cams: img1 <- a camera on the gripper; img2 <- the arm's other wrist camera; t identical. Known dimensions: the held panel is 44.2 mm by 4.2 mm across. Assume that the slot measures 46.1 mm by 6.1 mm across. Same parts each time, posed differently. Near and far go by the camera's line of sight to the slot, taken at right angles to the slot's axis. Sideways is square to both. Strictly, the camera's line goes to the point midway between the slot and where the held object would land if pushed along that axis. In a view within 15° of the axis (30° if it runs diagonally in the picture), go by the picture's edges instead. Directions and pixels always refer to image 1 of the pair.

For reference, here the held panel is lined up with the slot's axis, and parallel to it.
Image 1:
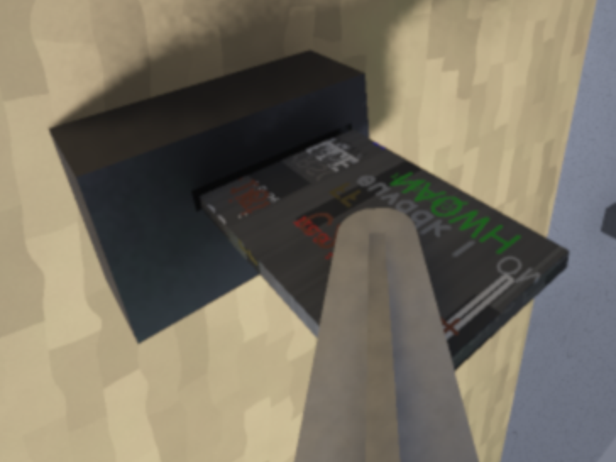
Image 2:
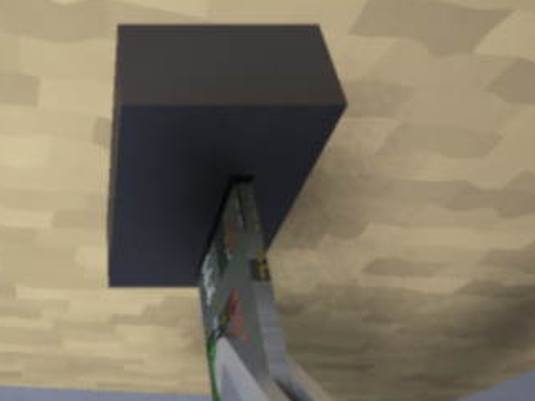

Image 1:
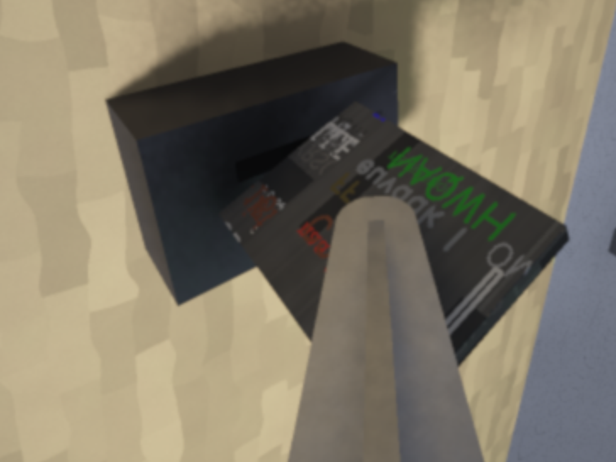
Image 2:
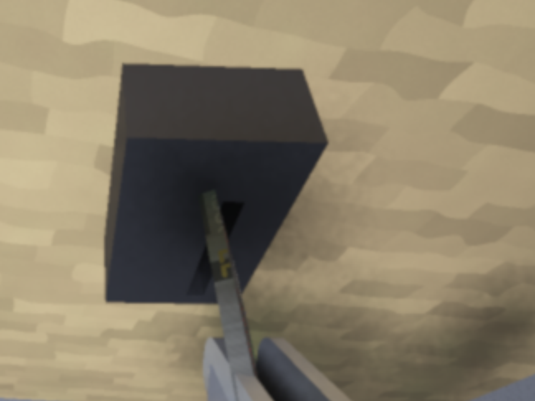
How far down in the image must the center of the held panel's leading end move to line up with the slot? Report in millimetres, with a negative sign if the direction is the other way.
-6.8
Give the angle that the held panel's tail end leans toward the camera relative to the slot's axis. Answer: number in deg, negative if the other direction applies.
+2
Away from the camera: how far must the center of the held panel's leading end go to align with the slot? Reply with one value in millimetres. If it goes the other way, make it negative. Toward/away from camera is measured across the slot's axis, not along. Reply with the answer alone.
+5.7
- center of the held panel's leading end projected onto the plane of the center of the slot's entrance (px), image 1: (287, 153)
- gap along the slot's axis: 3.6 mm
